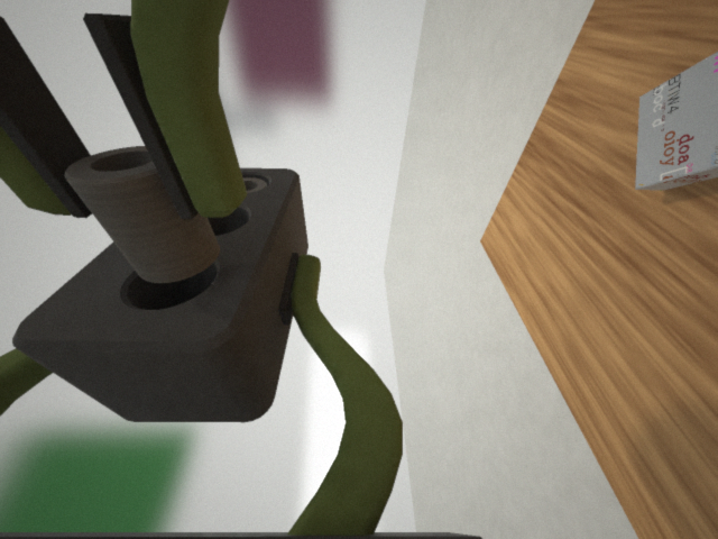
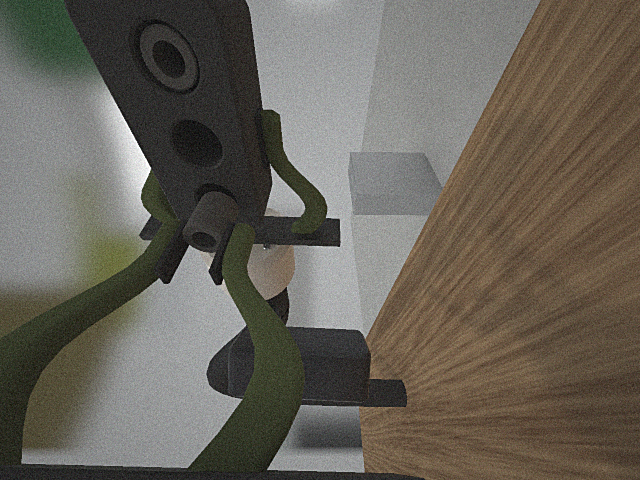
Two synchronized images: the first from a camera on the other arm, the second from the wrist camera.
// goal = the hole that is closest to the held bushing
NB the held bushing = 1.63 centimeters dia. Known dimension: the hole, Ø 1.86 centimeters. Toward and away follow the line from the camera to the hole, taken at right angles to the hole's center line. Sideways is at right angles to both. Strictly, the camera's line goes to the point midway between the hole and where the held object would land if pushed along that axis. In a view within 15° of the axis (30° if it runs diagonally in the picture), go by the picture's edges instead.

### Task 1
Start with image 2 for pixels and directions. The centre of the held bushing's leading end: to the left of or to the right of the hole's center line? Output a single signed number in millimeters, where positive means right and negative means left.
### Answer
2.2
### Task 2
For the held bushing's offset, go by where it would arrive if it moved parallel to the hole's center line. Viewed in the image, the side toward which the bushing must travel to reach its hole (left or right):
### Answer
Left
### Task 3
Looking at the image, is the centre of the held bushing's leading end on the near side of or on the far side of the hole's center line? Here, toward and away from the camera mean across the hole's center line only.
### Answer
Near side
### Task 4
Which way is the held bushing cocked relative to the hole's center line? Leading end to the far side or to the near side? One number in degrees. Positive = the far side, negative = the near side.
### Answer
-1
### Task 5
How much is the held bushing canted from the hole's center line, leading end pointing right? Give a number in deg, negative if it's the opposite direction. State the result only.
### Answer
0
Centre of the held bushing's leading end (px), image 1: (180, 257)
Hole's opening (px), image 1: (172, 276)
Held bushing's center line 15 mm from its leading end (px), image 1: (143, 193)
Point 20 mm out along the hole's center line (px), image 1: (122, 195)
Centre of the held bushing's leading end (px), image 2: (220, 206)
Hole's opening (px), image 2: (216, 201)
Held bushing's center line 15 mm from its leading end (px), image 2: (209, 229)
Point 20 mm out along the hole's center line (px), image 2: (201, 231)
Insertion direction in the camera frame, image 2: [0.02, -0.74, 0.67]
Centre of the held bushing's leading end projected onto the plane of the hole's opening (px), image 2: (223, 199)
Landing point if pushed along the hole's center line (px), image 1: (189, 273)
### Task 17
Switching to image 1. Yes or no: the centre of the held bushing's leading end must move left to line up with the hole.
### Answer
Yes
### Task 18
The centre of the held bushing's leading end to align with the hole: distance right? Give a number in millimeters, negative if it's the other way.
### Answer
-3.3
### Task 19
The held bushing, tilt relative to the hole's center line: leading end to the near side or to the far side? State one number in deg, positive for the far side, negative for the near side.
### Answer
0
